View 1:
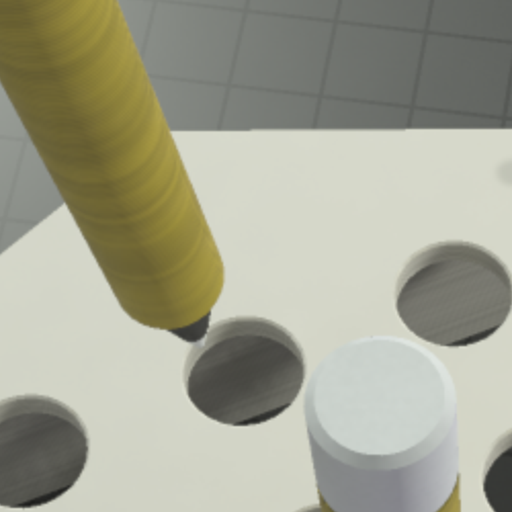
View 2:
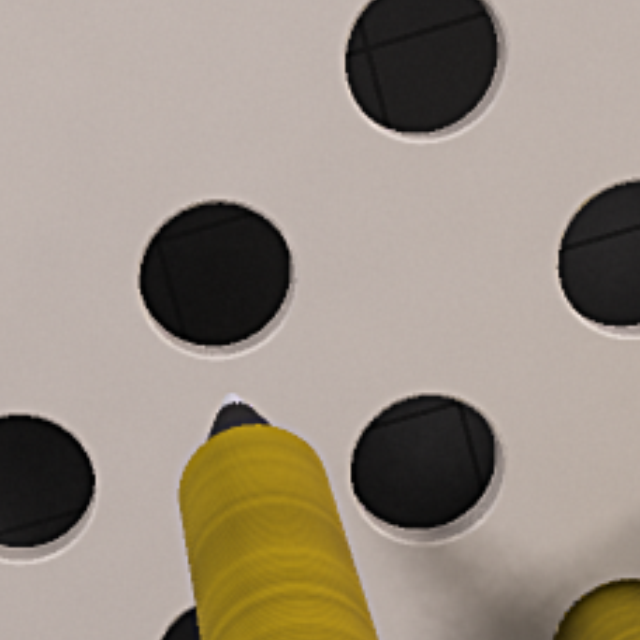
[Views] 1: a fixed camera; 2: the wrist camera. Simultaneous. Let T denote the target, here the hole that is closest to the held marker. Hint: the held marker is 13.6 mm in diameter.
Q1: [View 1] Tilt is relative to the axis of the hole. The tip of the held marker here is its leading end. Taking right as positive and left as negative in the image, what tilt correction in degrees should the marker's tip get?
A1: -4°
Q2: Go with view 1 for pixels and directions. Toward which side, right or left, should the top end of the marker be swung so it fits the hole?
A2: right
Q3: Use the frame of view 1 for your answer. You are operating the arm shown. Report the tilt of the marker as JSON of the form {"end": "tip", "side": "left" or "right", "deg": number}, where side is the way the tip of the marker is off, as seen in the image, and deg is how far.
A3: {"end": "tip", "side": "right", "deg": 4}
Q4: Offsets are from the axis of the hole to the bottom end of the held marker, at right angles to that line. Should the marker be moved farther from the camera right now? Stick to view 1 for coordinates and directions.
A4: Yes
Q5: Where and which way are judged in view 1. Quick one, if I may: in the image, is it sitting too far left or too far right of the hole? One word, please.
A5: left
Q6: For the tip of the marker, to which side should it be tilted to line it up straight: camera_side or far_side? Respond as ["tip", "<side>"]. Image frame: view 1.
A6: ["tip", "camera_side"]
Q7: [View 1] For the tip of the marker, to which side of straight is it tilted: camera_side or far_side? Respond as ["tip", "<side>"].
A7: ["tip", "far_side"]
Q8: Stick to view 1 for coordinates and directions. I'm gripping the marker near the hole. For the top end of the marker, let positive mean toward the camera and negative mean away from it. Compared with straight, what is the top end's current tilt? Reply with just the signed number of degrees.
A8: 7
